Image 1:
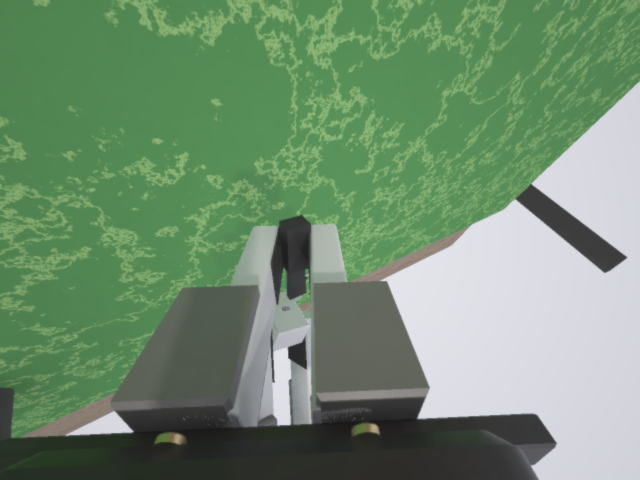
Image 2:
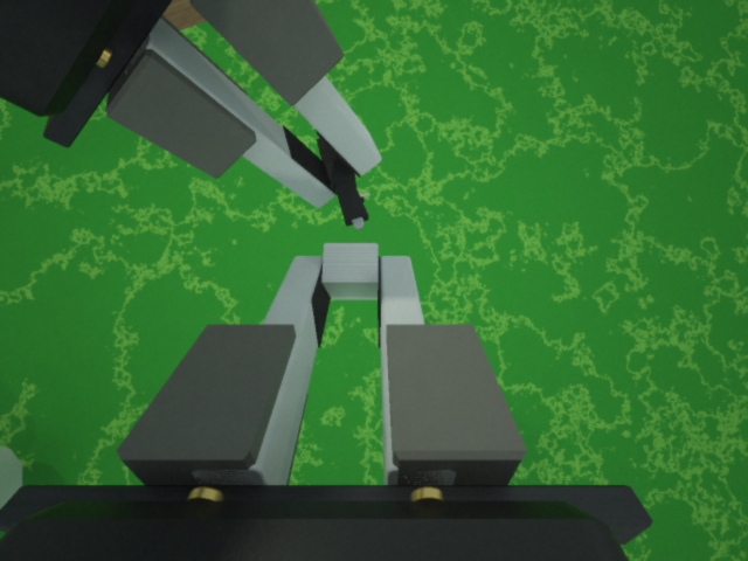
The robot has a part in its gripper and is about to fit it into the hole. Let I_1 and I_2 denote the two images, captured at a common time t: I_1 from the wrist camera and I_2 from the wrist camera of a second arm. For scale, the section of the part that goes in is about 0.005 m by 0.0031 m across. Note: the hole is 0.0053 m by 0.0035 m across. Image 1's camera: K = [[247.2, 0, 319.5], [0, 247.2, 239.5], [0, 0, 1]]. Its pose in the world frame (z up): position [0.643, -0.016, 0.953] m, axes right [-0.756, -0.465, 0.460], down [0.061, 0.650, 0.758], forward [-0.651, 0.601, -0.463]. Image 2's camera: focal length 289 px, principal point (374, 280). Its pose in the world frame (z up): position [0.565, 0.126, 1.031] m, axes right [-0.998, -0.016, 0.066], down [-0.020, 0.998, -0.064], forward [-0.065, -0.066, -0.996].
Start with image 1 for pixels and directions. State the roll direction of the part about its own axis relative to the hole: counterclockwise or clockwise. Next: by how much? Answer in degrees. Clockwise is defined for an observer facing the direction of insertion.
Unclear from this view: probably between 25° clockwise and 7° counterclockwise. I'd look again from closer, or from another side.

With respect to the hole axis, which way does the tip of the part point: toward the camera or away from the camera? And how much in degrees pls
away, 10°

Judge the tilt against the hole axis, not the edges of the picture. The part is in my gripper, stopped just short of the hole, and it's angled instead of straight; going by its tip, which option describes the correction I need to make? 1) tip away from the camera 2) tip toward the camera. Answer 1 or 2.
2

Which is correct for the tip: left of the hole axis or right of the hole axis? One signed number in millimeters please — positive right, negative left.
+4

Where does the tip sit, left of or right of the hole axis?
right

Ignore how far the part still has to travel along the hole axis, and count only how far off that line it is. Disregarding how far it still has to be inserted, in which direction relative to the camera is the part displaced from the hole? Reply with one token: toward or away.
toward

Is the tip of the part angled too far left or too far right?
Too far right

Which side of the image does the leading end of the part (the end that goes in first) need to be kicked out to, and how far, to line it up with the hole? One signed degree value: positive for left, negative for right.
16°
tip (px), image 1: (296, 299)
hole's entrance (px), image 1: (285, 308)
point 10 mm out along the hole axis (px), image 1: (290, 296)
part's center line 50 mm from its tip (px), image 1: (295, 225)
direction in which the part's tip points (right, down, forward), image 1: [-0.04, 0.80, 0.60]
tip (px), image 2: (360, 229)
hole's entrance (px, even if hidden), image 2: (356, 257)
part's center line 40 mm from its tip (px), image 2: (335, 160)
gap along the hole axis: 12 mm
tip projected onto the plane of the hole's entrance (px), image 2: (359, 253)
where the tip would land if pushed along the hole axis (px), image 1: (290, 312)

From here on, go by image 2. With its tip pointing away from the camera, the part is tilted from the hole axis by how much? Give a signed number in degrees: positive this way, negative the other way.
-5

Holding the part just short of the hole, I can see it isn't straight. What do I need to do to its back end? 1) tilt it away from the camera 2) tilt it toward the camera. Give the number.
2
